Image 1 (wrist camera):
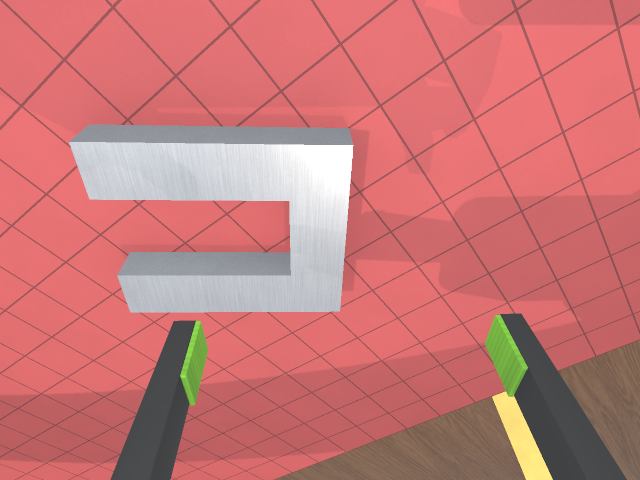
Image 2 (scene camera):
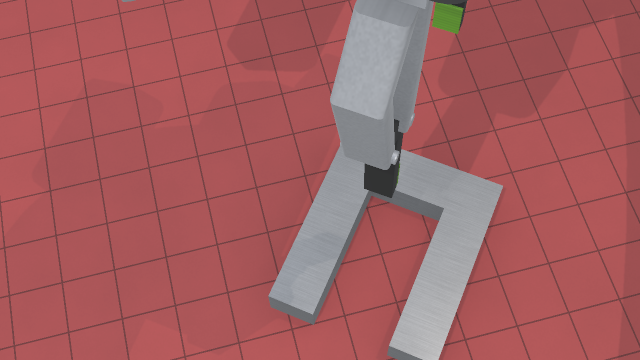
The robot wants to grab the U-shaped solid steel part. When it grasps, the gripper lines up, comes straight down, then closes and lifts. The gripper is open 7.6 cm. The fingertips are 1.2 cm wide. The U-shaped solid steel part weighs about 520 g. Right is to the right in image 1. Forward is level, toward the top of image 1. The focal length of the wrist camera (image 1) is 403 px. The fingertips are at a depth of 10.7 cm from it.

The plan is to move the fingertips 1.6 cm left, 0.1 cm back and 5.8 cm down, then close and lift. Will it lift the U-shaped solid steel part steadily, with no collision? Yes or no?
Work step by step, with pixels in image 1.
Open fingertips: (193, 218) and (391, 215)
Their height above the table: 0.7 cm
Way in: clear.
The fingers overlap it by 0.8 cm from their tips.
Width at the pads: 2.0 cm
Once gripped, the pads press on it head-on.
Weight: about 520 g
Center of mass: (243, 229), 3.0 cm horizontally from the middle of where it's gripped
The pads can hold that.
Answer: Yes
